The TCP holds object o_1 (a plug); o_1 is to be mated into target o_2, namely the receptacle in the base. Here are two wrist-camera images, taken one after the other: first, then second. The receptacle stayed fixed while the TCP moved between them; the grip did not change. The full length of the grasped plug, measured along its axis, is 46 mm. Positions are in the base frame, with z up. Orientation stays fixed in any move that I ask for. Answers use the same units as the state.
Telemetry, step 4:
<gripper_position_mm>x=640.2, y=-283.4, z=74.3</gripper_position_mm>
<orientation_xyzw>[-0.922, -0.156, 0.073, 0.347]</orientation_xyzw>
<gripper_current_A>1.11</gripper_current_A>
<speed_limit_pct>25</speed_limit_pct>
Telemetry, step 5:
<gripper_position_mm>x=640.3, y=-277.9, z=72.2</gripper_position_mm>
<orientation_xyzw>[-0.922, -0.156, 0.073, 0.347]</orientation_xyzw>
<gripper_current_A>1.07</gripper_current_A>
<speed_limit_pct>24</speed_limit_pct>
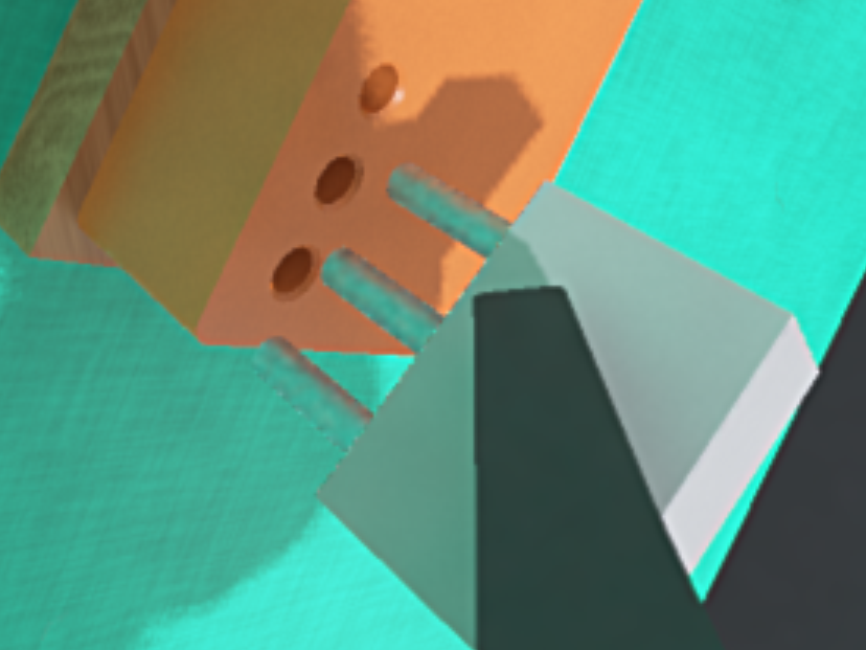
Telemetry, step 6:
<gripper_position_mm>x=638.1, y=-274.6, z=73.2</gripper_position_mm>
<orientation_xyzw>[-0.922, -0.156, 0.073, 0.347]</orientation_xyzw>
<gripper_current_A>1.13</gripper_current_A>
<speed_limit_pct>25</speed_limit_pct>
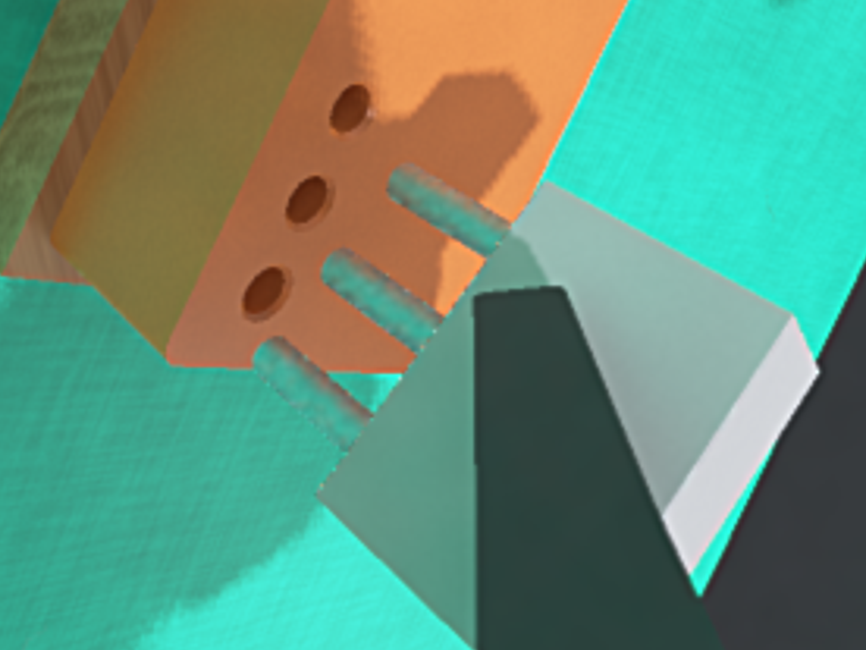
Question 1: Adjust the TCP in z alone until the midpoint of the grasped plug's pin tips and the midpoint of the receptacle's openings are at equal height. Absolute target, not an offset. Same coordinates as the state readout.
x=638.1, y=-274.6, z=64.5
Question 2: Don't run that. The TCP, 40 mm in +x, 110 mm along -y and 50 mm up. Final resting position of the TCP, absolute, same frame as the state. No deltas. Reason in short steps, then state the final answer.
Now at x=638.1, y=-274.6, z=73.2
Move by x=40.0, y=-110.0, z=50.0
x: 638.1 + 40.0 = 678.1
y: -274.6 - 110.0 = -384.6
z: 73.2 + 50.0 = 123.2
=> x=678.1, y=-384.6, z=123.2
